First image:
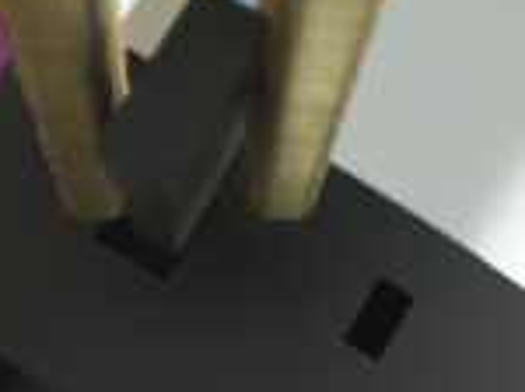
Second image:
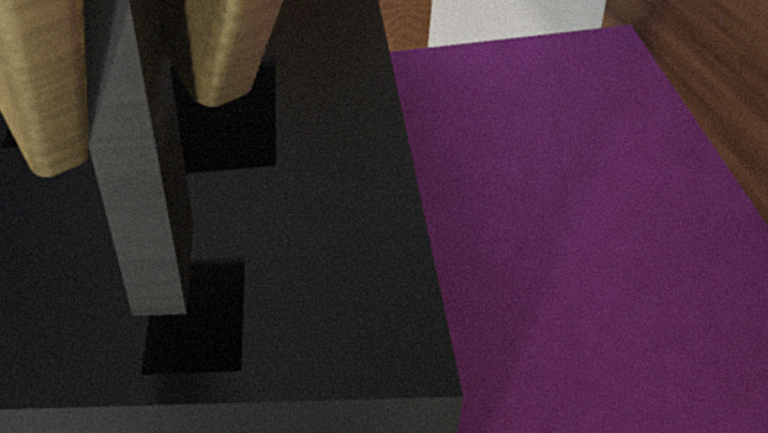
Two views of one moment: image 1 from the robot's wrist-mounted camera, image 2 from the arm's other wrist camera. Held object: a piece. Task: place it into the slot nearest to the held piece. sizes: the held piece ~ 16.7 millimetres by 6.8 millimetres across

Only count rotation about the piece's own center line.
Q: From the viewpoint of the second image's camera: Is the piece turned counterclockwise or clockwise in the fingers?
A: Clockwise
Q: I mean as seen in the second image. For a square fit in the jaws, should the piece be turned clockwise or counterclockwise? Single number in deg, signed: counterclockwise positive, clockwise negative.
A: 30
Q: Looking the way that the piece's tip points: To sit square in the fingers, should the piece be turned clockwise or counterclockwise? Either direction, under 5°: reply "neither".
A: Counterclockwise
